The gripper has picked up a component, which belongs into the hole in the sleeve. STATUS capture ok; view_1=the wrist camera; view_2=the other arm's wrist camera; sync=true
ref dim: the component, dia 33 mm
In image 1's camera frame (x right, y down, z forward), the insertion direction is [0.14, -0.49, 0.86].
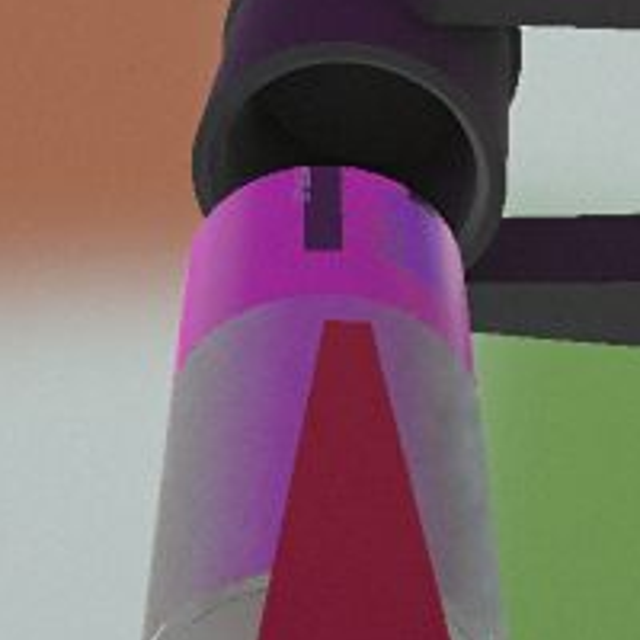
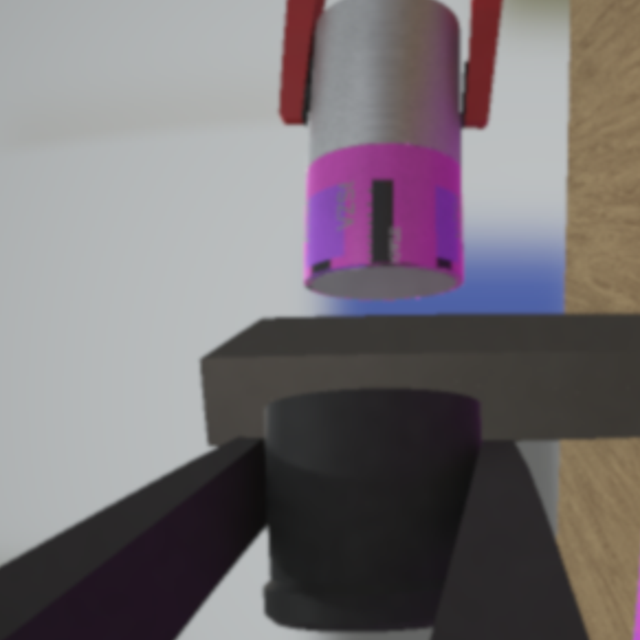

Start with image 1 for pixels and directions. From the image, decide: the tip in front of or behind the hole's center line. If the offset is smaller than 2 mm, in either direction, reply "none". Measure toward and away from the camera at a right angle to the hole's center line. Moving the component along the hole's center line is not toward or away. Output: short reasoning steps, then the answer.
Image 1: tip at (324, 279), hole at (347, 180)
Image 2: tip at (383, 285), hole at (372, 408)
Let g be the gap along the axis, d the offset away from image 1's camera, and s the offset to the right in image 1
s ≈ -0.6 mm
In image 1 it looks 12.1 mm out along the axis: 0.56 g + 0.83 d = 12.1
In image 2 it looks 25.1 mm out along the axis: 0.99 g - 0.03 d + 0.16 s = 25.1
Solving: g = 25.4 mm, d = -2.5 mm
Final answer: in front
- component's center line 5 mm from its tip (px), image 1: (324, 305)
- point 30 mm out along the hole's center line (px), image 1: (321, 320)
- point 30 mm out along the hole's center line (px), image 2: (371, 264)
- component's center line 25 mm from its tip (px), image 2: (384, 170)
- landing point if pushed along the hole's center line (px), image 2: (385, 408)
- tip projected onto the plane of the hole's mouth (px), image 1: (345, 164)
